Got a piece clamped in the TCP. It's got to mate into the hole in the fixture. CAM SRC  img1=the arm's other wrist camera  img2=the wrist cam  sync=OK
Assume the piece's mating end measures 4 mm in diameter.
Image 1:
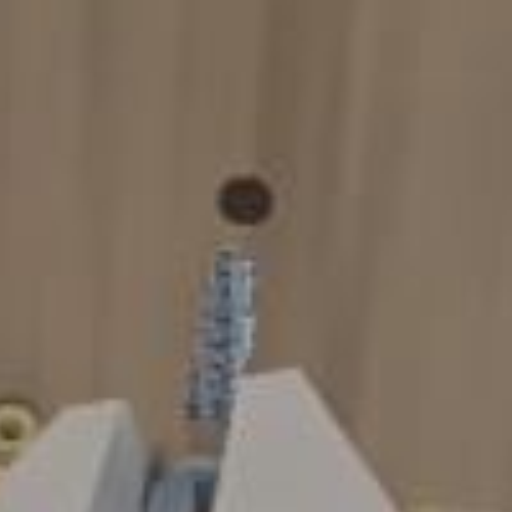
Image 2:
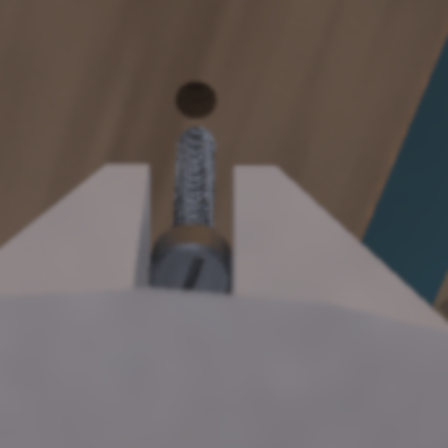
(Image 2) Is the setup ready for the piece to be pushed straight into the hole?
Yes. It's lined up and straight, so push it straight in.
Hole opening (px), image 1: [245, 201]
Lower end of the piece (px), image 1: [232, 268]
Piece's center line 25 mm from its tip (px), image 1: [205, 481]
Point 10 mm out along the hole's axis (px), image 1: [236, 267]
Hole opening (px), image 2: [196, 100]
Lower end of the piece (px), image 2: [196, 142]
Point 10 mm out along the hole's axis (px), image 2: [194, 141]
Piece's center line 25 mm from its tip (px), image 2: [191, 264]
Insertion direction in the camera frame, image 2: [0.01, -0.51, 0.86]
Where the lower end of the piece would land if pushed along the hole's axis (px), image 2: [198, 101]
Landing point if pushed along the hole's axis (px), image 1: [241, 201]
